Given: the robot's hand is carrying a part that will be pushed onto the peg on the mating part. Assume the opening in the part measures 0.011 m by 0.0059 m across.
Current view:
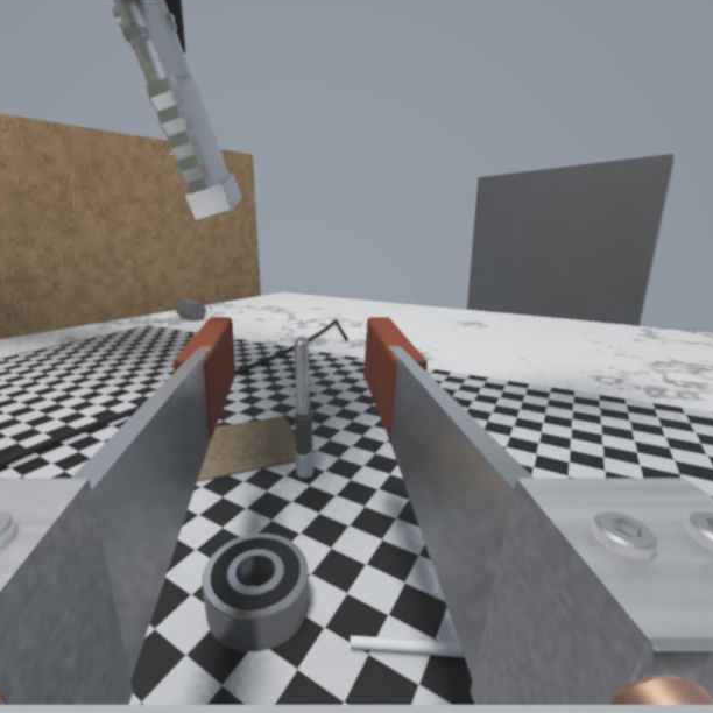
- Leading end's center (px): [219, 209]
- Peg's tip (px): [301, 338]
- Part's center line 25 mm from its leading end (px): [191, 135]
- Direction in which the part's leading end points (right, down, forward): [0.28, 0.82, 0.50]
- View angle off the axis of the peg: 76°
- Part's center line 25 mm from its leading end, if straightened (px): [213, 134]
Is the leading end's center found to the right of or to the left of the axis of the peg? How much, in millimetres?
Left, 28.2 mm
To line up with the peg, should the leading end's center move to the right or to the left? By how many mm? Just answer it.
Right, 28.2 mm
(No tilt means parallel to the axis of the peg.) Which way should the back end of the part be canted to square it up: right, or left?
It should be canted right.
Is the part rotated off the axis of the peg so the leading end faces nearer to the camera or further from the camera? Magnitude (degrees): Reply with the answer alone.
Further, 14°
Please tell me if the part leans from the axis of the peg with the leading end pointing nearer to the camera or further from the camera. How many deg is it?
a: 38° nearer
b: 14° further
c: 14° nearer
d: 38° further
b
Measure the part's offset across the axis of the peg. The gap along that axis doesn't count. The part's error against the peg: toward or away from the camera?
Away
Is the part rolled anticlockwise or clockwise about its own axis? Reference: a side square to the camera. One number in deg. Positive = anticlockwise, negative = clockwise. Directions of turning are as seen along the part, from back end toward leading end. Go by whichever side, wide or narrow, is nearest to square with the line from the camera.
-16
